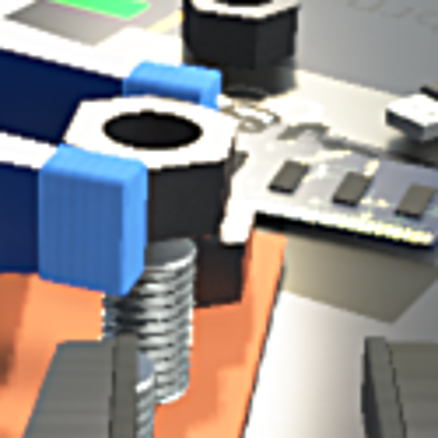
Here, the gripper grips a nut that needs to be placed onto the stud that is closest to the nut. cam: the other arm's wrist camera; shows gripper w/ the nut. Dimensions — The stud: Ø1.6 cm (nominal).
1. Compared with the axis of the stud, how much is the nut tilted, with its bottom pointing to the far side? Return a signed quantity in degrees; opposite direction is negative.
0

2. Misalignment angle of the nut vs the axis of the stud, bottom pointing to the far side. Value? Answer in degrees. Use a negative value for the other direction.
0

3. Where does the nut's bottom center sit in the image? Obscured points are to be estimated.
(149, 206)

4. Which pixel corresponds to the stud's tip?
(149, 246)

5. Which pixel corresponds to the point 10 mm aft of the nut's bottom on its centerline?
(151, 150)

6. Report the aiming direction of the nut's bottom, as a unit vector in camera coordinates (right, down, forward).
[-0.06, 0.84, 0.54]

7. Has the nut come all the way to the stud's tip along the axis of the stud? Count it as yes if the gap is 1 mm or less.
no

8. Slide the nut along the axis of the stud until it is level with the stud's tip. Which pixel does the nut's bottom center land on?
(148, 245)
